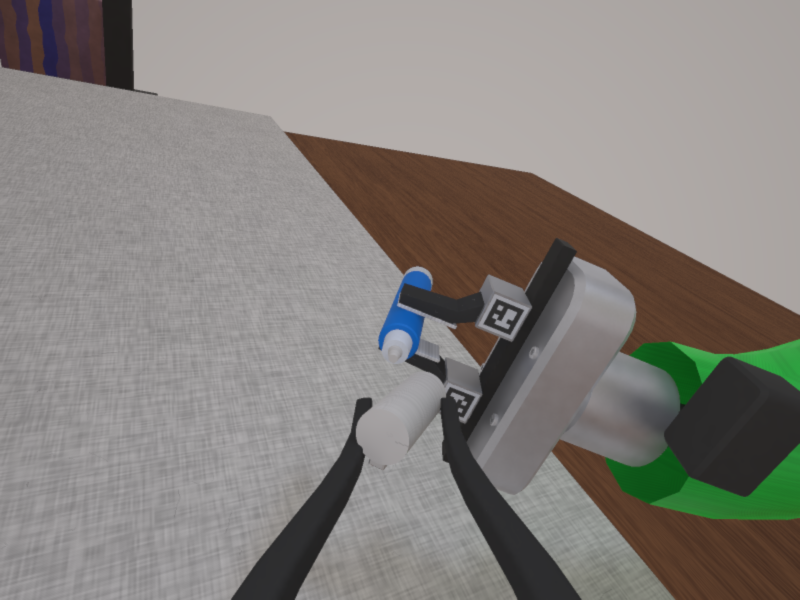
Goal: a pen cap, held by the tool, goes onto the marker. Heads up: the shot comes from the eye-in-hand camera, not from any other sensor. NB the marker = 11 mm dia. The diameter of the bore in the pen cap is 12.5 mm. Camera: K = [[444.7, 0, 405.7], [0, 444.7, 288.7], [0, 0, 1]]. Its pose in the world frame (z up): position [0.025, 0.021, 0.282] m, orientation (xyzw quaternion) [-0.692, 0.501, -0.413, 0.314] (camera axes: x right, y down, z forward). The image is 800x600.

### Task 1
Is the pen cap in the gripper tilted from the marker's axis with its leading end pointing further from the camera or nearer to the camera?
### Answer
Further
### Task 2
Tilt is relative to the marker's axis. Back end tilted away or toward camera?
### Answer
toward
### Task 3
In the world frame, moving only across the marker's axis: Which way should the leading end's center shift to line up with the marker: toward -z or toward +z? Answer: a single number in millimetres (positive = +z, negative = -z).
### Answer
6.3
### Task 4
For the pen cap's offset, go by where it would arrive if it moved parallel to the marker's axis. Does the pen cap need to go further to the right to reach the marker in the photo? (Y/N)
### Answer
N
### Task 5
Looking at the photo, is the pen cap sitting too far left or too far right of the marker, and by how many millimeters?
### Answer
Too far right, 13.6 mm
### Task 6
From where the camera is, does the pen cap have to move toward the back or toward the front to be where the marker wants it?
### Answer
front
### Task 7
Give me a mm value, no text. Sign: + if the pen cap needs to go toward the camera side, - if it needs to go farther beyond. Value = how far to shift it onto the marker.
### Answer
7.5
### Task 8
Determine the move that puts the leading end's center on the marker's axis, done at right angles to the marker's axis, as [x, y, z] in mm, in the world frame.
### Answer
[0.8, 14.2, 6.3]
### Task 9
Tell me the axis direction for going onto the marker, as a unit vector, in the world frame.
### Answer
[0.99, 0.00, -0.12]
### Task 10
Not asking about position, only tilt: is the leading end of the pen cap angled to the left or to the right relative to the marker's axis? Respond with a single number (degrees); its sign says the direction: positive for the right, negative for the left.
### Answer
16
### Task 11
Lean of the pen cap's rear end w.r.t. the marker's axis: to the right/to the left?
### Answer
Left
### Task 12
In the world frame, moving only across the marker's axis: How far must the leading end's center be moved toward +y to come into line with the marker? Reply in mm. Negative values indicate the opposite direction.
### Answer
14.2
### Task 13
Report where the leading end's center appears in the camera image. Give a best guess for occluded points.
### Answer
(424, 393)
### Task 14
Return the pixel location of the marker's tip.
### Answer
(393, 358)
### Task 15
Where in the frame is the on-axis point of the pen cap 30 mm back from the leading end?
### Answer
(392, 426)
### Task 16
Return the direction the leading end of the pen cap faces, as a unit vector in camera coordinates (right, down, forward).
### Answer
[0.35, -0.10, 0.93]
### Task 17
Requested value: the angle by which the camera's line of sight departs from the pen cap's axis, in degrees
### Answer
26°
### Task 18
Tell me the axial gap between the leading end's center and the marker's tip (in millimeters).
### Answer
5.1 mm
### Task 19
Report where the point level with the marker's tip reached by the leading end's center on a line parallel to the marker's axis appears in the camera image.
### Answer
(425, 385)
